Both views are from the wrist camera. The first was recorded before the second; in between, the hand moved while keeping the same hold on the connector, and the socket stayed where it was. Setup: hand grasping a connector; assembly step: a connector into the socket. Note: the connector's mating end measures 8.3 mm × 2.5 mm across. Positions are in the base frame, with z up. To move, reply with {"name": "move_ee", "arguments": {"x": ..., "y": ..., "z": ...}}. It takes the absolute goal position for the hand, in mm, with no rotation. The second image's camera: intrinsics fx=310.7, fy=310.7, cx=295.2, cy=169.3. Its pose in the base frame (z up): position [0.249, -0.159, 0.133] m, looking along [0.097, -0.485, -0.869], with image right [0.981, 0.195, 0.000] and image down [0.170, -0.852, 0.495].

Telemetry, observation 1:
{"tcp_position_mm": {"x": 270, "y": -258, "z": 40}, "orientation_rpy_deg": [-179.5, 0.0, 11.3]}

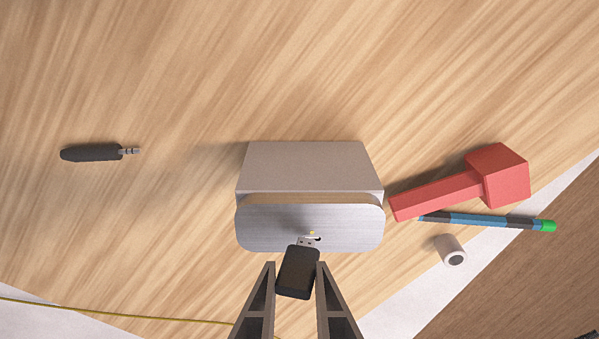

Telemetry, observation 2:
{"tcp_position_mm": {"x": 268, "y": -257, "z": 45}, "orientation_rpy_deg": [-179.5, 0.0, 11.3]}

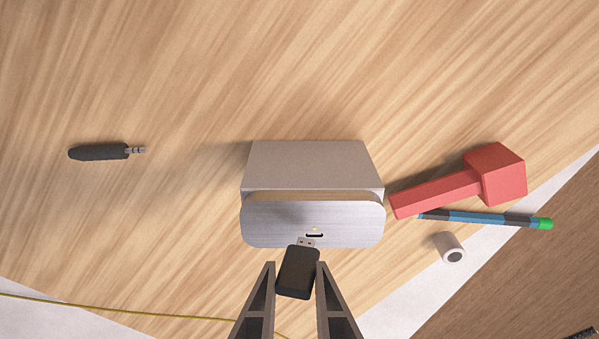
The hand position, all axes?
{"x": 268, "y": -257, "z": 45}
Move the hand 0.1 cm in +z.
{"name": "move_ee", "arguments": {"x": 268, "y": -257, "z": 46}}
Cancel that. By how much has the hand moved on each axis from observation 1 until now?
{"x": -2, "y": 1, "z": 5}
